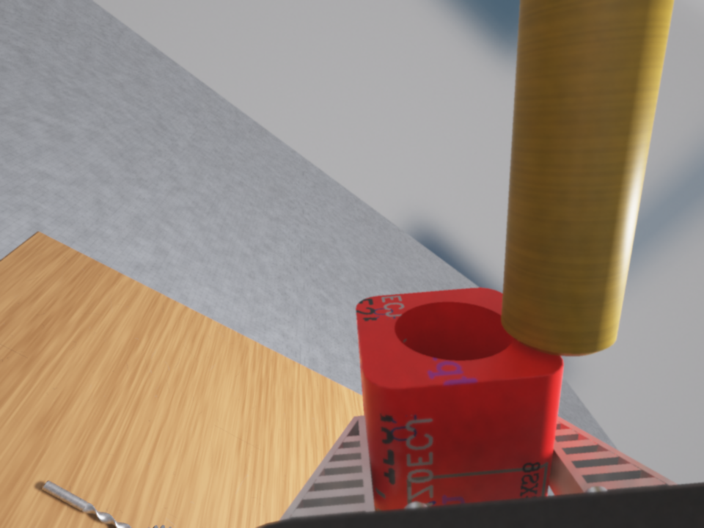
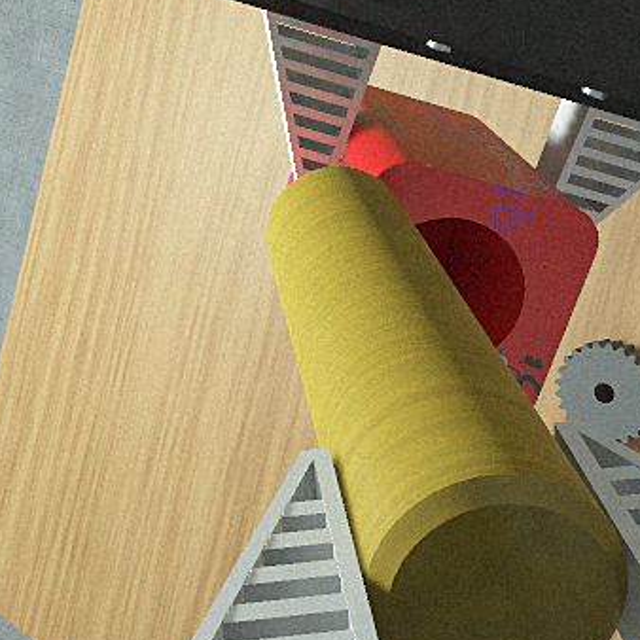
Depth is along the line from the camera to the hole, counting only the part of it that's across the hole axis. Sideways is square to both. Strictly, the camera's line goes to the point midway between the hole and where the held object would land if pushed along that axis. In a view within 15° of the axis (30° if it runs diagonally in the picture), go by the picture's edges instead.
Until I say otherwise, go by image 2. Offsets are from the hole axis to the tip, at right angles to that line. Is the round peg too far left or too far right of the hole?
left

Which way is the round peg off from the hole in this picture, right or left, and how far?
Left, 13.2 mm

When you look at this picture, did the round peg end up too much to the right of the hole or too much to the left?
left

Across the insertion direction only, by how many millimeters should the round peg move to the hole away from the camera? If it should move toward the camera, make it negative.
+23.3 mm

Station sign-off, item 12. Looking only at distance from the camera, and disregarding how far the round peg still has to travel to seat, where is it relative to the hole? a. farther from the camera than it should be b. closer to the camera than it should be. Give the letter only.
b
